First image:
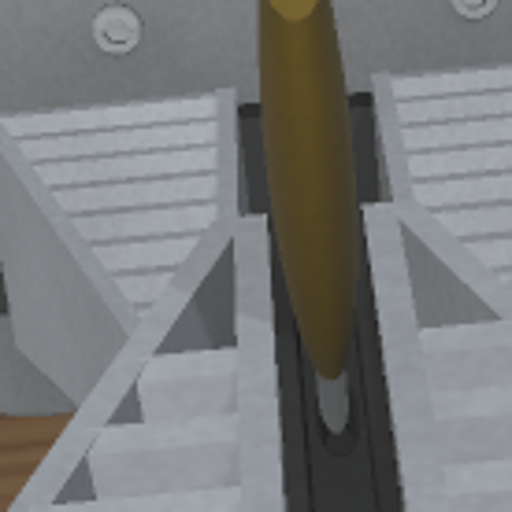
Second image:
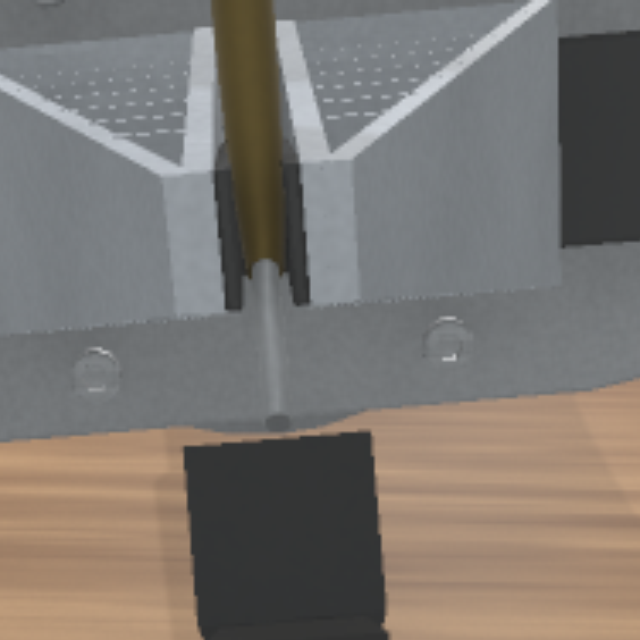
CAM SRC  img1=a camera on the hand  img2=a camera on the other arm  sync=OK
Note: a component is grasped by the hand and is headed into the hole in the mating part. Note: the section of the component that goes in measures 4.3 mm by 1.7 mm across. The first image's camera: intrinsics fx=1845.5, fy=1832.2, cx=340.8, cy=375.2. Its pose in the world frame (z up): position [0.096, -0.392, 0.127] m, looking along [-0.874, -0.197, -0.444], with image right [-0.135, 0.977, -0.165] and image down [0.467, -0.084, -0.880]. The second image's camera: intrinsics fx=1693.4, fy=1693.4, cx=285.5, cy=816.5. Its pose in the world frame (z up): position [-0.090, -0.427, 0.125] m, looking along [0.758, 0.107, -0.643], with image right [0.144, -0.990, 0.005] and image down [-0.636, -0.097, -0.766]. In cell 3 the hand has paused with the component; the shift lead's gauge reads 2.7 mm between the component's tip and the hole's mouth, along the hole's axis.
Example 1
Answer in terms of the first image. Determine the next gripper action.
It's lined up and straight, so guide it straight in.
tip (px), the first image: [333, 400]
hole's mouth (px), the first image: [337, 415]
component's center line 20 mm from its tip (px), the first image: [319, 257]
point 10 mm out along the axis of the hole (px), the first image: [331, 353]
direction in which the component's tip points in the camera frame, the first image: [0.03, 0.36, 0.93]
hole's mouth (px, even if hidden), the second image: [279, 467]
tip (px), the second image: [278, 423]
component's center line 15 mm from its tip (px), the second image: [257, 179]
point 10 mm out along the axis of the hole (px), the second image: [265, 304]
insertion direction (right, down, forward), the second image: [0.08, 1.00, -0.04]
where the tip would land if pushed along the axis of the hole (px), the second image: [282, 467]
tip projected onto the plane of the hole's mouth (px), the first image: [335, 415]
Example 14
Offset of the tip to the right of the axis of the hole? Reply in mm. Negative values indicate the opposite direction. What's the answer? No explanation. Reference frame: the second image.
0
